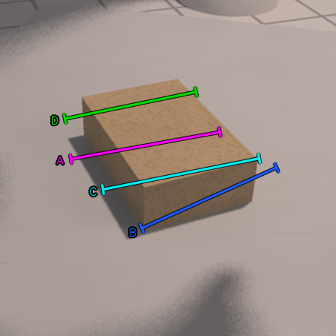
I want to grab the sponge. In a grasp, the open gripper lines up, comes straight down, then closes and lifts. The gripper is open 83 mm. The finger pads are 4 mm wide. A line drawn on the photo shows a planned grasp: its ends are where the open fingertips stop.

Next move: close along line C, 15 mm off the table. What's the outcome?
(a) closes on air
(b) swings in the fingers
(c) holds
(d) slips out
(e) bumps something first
c
